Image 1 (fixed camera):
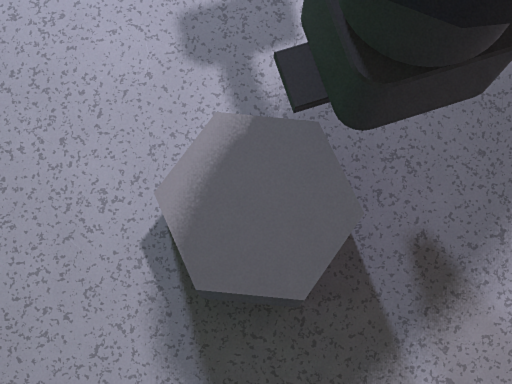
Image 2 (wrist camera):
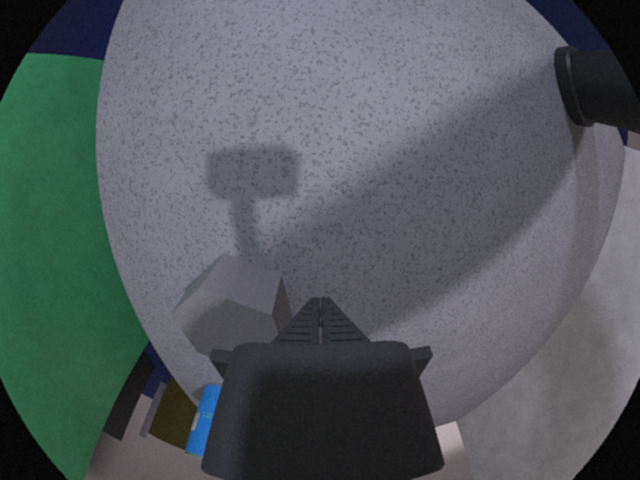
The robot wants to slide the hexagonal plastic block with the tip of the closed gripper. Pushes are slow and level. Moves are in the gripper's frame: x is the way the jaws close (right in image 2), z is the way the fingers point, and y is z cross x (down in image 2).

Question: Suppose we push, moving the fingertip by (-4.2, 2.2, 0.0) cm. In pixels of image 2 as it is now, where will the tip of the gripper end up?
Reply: (255, 324)

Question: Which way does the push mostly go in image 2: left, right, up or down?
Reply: left

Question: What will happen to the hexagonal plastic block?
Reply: It slides along with almost no turn.
